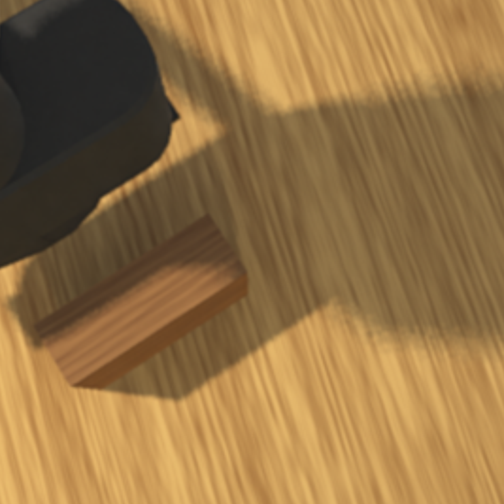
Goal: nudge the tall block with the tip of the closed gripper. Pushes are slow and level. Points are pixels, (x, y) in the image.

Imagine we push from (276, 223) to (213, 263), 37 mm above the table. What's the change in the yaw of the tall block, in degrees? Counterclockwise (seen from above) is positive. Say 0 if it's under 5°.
0
